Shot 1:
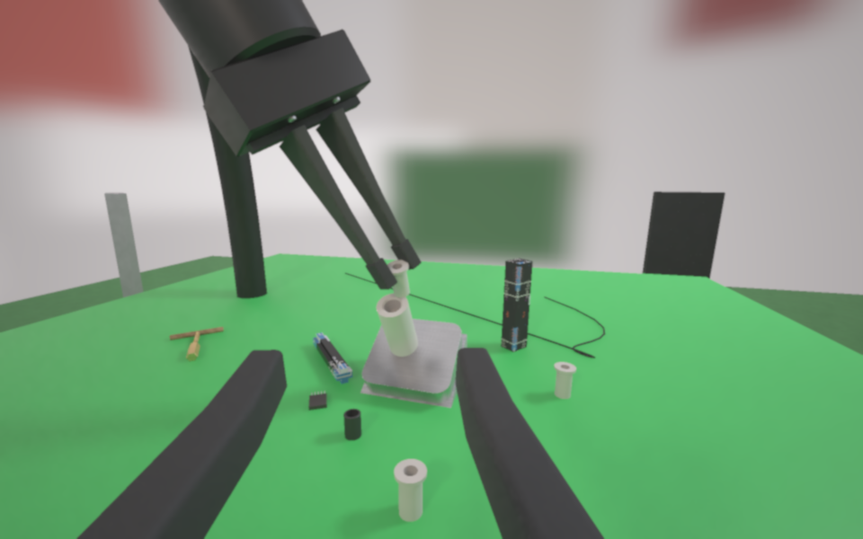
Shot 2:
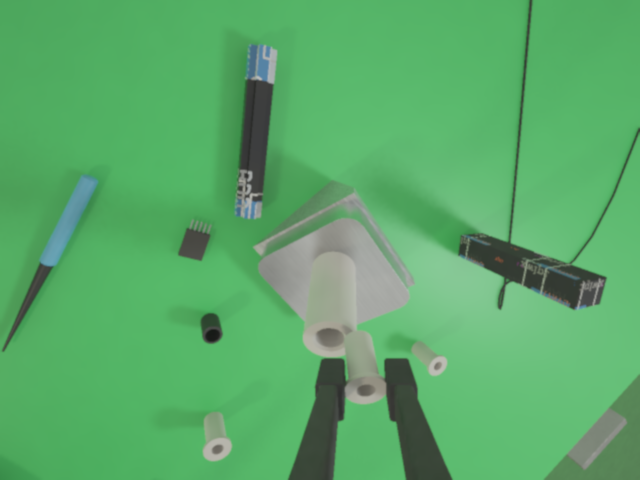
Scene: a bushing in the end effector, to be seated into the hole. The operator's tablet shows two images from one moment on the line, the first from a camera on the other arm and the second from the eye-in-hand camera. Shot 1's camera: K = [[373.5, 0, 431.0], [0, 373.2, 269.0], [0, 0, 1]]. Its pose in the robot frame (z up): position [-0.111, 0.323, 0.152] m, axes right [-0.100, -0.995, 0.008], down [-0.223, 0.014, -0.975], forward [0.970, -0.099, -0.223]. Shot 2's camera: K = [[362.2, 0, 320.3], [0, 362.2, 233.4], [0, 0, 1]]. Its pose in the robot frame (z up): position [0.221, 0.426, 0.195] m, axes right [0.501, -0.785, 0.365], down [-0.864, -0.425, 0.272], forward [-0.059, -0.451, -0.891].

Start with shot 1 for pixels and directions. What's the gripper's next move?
Tilt the bushing's back end 4 degrees left and 6 degrees towards the camera, pivoting on its tip. Move the bushing 0.0100 m left and 0.0086 m towards the camera. Then slide it straight in.
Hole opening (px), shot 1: [392, 304]
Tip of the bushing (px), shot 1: [401, 292]
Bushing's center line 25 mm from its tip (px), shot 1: [397, 267]
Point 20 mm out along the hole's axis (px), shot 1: [386, 287]
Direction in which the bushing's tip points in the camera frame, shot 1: [0.09, 0.81, 0.58]
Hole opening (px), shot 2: [329, 340]
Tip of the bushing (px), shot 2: [357, 340]
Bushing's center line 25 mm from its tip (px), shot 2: [365, 388]
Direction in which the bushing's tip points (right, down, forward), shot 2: [-0.04, -0.52, 0.85]
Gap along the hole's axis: 0.0018 m
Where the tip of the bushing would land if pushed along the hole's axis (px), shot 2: [357, 337]
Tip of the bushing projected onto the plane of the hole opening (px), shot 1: [402, 294]
